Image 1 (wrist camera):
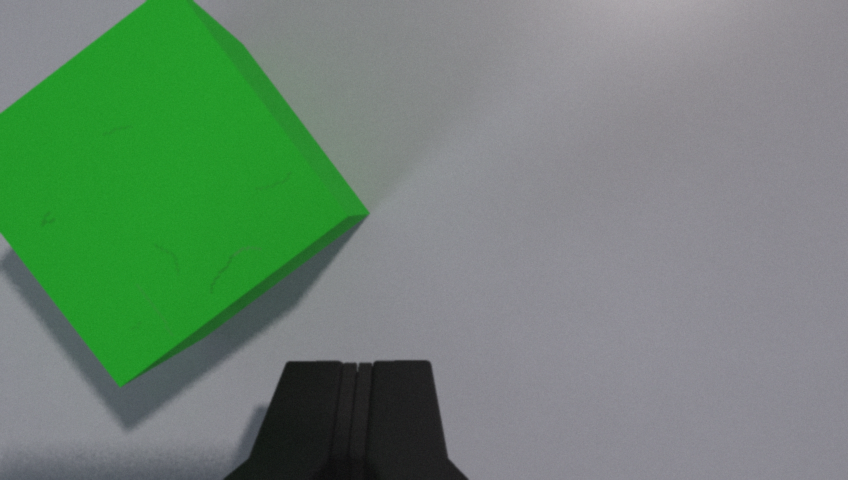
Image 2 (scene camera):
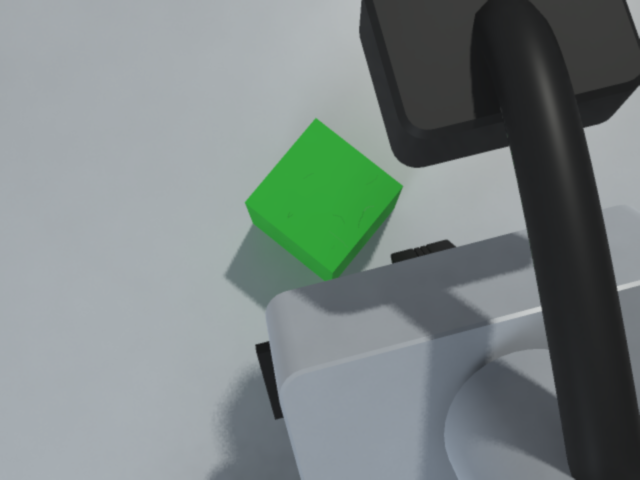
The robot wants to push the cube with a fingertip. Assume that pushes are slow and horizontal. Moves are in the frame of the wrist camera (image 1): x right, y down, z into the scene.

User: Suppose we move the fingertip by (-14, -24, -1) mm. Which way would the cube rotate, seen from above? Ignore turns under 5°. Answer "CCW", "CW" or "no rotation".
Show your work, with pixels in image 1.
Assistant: The push goes from (360, 398) to (261, 236).
In image 1, it goes mostly up.
The center of mass is at (191, 190). Projected to the push's height, it's at (171, 188).
The push's line passes right of the center of mass.
Pushing up, right of the center of mass, turns it counterclockwise.
Answer: CCW
